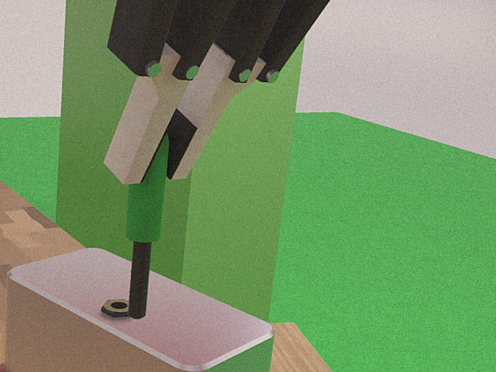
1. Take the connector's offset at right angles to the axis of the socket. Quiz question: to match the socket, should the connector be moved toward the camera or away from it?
Away from it
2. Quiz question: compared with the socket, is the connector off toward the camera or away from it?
Toward it
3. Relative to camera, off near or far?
Near
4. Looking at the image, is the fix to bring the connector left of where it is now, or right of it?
The fix is to bring it left.
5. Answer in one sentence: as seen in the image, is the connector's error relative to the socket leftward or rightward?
Its error is rightward.
